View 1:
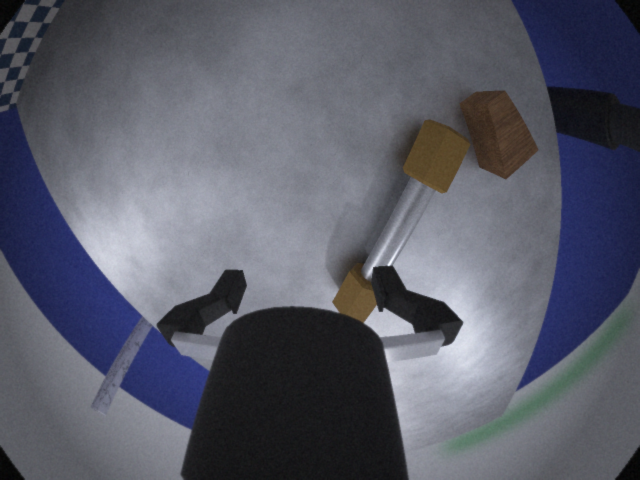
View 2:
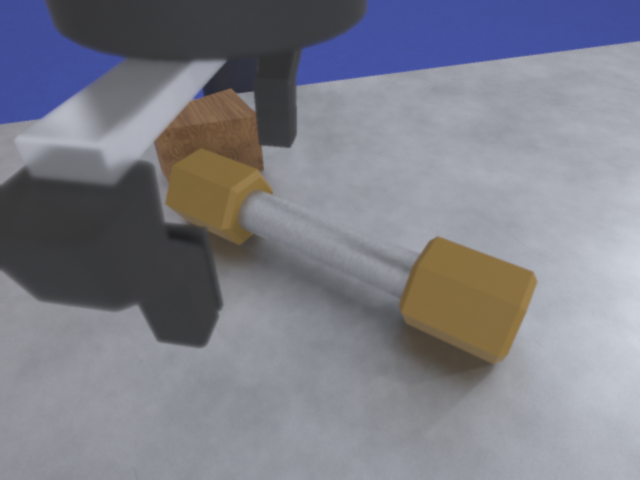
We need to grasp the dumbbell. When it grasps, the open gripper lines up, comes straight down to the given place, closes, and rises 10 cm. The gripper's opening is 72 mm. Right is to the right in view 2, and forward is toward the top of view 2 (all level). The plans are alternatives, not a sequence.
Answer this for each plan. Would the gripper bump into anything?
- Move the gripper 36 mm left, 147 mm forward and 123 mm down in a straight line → Yes.
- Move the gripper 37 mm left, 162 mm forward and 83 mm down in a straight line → Yes.
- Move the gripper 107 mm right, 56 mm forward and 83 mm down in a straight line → Yes.
